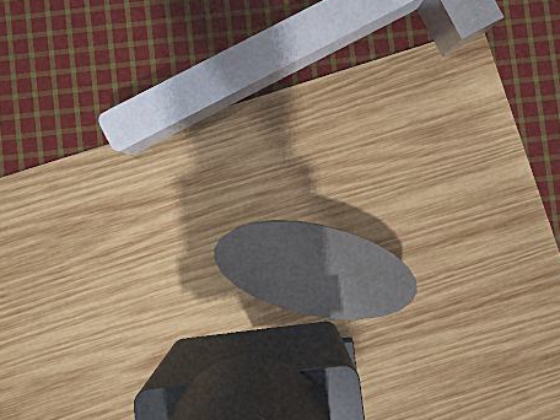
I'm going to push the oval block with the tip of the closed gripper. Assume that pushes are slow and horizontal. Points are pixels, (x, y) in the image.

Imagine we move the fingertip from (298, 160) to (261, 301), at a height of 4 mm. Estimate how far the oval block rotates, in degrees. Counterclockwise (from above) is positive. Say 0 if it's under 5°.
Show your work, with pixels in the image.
In the image, it goes mostly down.
The center of mass is at (313, 266).
The push's line passes left of the center of mass.
Pushing down, left of the center of mass, turns it counterclockwise.
Answer: 51
